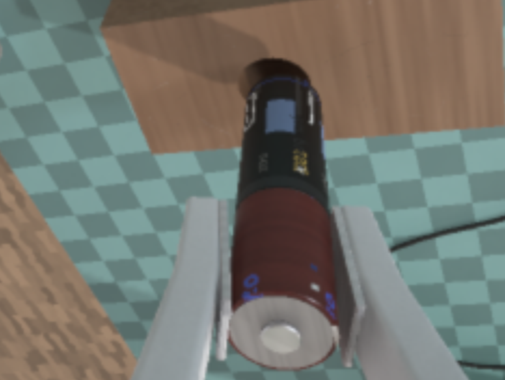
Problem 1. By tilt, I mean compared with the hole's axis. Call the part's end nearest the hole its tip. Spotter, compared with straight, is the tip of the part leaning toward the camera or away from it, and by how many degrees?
Away from the camera, 8.2°
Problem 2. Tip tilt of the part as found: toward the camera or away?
As found, the tip is tilted 8.2° away from the camera.
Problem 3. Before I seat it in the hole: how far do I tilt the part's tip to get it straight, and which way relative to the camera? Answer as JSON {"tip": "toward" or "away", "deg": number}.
{"tip": "toward", "deg": 8.2}
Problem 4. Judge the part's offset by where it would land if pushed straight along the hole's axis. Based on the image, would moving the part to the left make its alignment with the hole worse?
No
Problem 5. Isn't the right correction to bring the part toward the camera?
No
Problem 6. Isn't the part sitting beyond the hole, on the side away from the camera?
No
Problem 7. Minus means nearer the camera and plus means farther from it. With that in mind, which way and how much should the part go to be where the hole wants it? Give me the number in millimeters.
+4 mm
